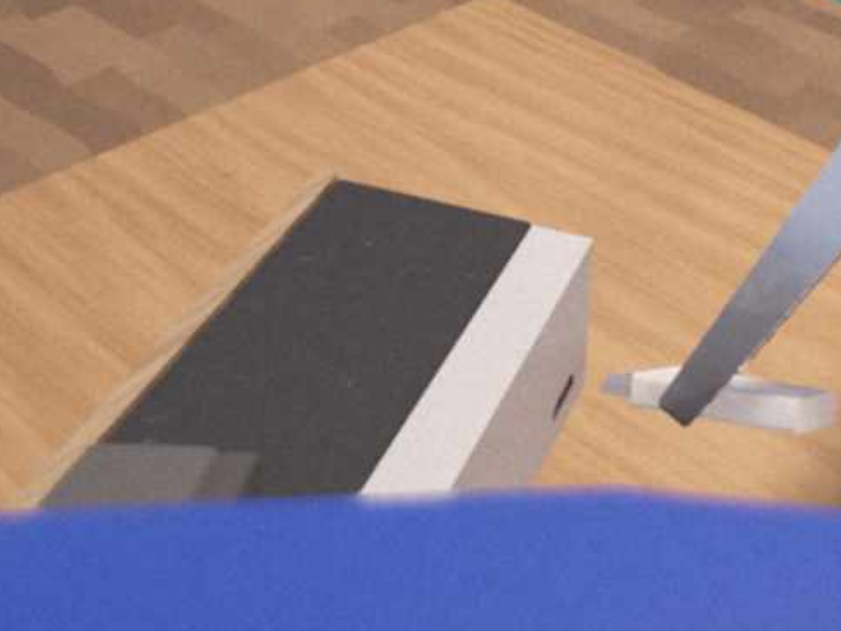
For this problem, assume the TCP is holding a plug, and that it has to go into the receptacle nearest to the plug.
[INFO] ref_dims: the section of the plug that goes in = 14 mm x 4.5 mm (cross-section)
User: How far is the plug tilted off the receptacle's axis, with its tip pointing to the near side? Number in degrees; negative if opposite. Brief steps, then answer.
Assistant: If it were straight, the plug would be seen about 79° from end-on
It's seen about 58° from end-on
Its tail end leans 79 - 58 = 21° to the near side, so its tip points to the far side
Answer: -21
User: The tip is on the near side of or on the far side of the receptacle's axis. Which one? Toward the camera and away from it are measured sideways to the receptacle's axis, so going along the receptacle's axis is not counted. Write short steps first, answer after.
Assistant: Tip at (619, 380), receptacle at (563, 395)
Gap along the axis ≈ 13.1 mm
Pushed straight in, it lands at (564, 366)
Its miss has a component of 6.5 px to the near side
Scale that way ≈ 0.98 px/mm
Offset = 6.5 / 0.98 = 6.6 mm
Answer: Near side
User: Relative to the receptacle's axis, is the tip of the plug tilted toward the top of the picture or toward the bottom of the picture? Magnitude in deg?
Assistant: Down, 4°
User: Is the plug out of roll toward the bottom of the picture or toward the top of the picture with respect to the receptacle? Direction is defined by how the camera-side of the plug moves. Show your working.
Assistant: Across its tip, its midline runs from (618, 390) to (620, 370)
Matched to the receptacle, that would run from (621, 388) to (617, 372)
So it's rolled about 31° toward the top of the picture
Answer: Up
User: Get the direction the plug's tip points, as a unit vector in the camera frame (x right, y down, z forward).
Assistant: [-0.84, -0.09, 0.54]
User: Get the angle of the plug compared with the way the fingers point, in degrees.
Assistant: 58°
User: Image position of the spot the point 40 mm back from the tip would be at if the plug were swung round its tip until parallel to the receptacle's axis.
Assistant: (794, 423)
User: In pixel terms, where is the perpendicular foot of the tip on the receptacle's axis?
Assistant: (617, 409)
